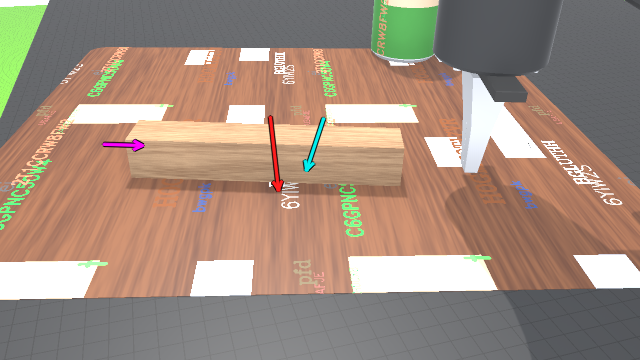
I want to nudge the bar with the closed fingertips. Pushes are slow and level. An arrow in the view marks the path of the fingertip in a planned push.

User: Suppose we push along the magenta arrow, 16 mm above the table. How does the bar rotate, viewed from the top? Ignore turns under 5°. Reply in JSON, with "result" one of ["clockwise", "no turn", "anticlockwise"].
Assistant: {"result": "no turn"}
